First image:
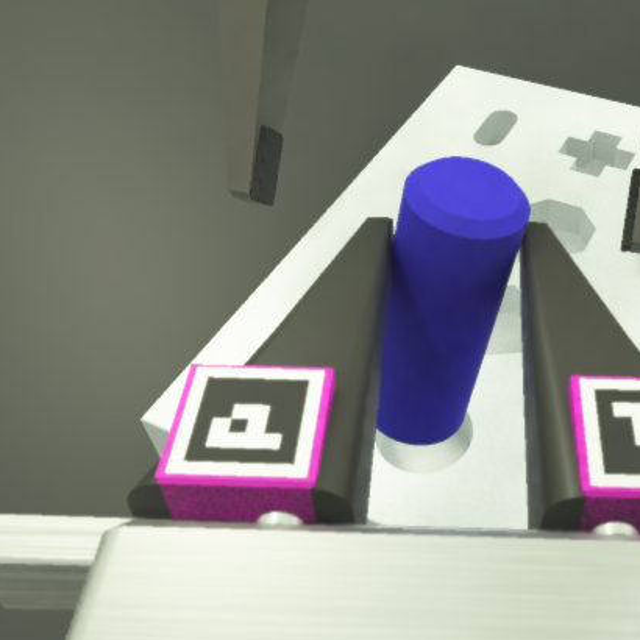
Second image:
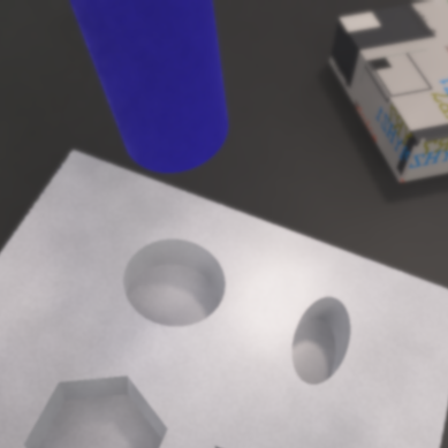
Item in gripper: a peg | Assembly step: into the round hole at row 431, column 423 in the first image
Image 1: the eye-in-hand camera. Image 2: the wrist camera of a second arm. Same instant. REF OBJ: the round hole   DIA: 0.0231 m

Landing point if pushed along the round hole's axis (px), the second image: (169,226)
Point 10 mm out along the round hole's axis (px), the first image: (420,405)
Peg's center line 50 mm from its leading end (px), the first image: (464,209)
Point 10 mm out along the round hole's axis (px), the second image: (177,256)
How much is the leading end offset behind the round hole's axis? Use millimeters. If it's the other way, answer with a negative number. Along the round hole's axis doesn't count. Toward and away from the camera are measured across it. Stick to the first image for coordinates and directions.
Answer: -15.1
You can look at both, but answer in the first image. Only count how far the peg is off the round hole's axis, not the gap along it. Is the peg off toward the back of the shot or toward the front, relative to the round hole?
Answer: Toward the front
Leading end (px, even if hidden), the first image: (413,410)
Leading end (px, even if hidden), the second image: (177,136)
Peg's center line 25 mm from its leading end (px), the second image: (149,26)
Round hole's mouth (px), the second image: (174,281)
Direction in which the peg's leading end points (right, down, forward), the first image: [-0.20, 0.71, 0.68]
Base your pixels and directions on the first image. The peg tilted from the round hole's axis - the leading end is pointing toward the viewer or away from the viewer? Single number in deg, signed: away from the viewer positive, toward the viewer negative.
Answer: -1
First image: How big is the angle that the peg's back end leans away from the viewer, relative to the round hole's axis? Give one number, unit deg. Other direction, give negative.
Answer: 1
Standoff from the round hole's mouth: 28.6 mm
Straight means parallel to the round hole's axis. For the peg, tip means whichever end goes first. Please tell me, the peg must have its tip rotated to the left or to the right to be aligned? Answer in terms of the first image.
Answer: To the right.
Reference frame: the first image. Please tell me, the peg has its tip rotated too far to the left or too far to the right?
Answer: Too far to the left.
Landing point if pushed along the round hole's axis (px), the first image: (423,488)
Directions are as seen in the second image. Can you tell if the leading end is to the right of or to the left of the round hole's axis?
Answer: Left
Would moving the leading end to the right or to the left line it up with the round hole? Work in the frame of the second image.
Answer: Right
